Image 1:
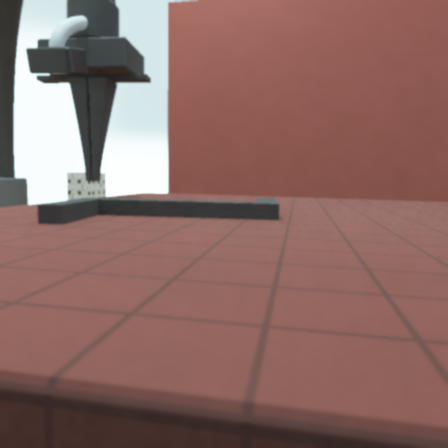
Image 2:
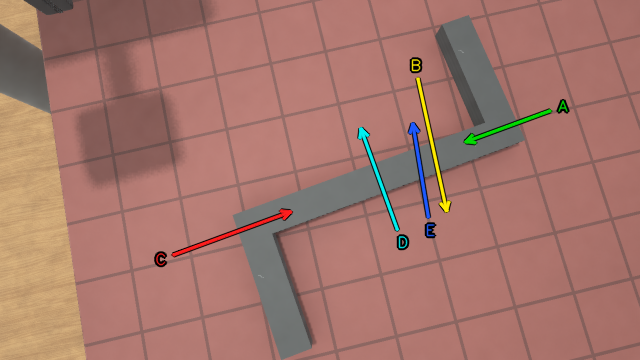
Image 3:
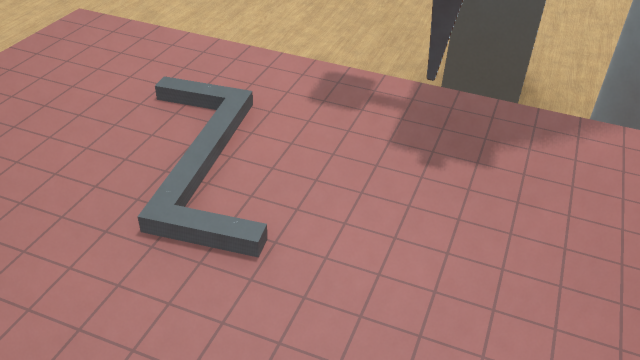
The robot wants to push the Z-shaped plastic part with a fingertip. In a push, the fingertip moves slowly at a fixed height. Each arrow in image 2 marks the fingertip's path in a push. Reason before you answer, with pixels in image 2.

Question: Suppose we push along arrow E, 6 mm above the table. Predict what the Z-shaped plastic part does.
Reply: Center of mass: (378, 178)
Path: (428, 217) to (412, 124)
Looking along the push, its line passes 23 mm right of the center of mass.
Pushing on the right turns it counterclockwise.
Answer: It slides, and turns counterclockwise by about 15° (seen from above).
